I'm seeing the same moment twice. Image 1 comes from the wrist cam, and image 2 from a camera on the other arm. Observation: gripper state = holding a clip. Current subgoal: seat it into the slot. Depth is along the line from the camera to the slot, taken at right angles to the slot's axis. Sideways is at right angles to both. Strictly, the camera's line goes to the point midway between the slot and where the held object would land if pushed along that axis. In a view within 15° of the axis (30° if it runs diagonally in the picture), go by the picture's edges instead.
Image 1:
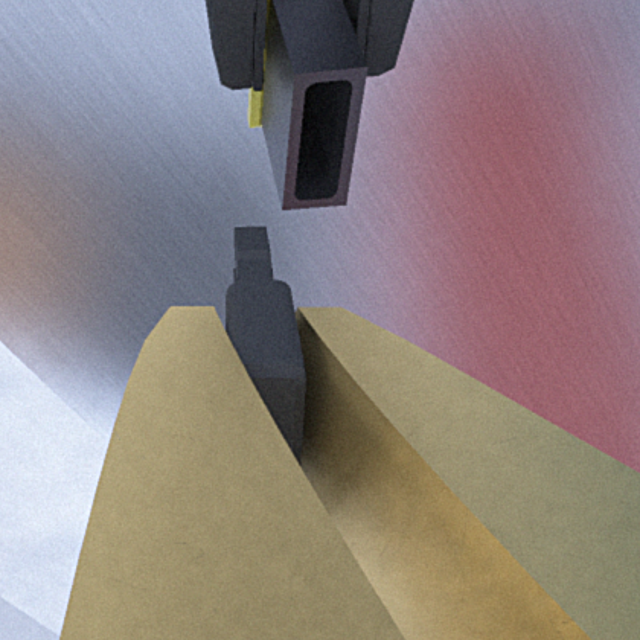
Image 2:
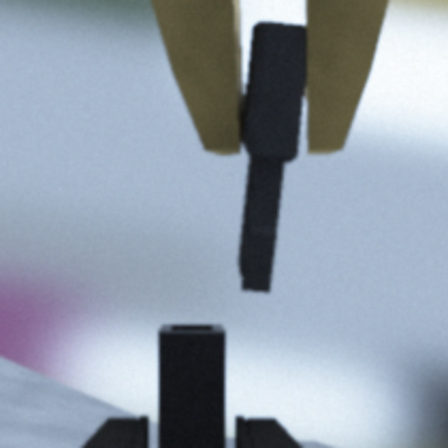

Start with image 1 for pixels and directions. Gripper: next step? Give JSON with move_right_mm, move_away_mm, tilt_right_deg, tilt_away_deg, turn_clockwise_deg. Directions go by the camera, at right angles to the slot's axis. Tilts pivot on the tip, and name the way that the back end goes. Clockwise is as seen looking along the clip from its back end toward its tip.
{"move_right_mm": 12.7, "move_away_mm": -13.4, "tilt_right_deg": 1, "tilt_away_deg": 17, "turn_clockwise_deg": 0}

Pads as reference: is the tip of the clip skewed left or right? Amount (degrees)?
7 degrees right

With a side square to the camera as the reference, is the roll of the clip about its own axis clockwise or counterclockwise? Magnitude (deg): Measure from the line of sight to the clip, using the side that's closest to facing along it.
6 degrees clockwise

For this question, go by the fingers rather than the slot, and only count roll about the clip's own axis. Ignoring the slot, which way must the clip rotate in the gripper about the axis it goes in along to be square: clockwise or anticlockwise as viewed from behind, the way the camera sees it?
clockwise

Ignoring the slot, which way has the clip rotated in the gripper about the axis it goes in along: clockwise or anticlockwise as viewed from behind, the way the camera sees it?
anticlockwise
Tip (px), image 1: (248, 277)
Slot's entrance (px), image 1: (322, 143)
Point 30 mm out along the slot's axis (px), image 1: (373, 314)
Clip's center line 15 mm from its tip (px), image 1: (254, 335)
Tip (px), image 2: (253, 277)
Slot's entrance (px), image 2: (191, 327)
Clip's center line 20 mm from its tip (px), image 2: (267, 145)
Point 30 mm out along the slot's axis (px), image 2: (191, 103)
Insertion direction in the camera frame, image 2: [0.00, 1.00, 0.02]
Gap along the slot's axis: 7 mm
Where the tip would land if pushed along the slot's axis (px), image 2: (253, 322)
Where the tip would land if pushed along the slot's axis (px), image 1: (242, 244)
